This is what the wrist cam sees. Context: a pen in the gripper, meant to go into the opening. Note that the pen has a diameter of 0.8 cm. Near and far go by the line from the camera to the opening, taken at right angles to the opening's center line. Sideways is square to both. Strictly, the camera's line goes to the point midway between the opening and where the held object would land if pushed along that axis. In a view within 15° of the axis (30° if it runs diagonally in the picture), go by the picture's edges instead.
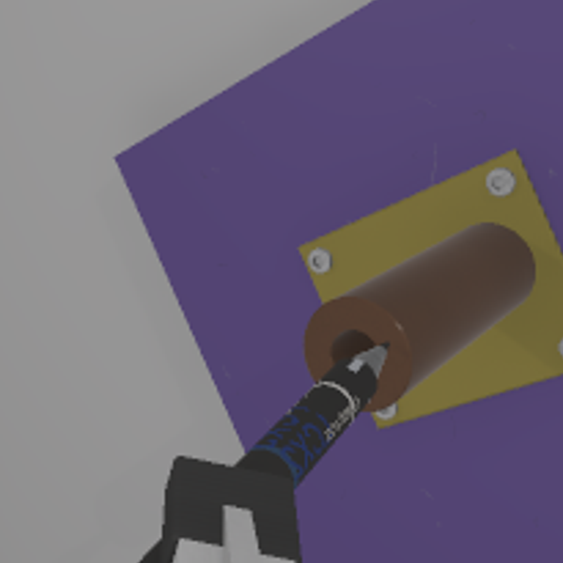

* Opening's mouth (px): (355, 355)
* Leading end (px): (387, 343)
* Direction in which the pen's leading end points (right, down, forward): [0.45, -0.30, 0.84]
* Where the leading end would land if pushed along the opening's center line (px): (390, 341)

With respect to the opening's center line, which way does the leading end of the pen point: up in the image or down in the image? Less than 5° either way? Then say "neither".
Up

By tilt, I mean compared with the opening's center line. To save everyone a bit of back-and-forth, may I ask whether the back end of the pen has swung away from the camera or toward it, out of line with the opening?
Toward

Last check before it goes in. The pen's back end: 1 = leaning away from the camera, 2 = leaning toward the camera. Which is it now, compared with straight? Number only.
2

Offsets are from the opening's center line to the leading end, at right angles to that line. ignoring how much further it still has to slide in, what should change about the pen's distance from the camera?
make it farther

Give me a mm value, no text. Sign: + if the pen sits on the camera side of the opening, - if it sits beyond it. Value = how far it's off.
7.7
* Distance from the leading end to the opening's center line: 7.8 mm
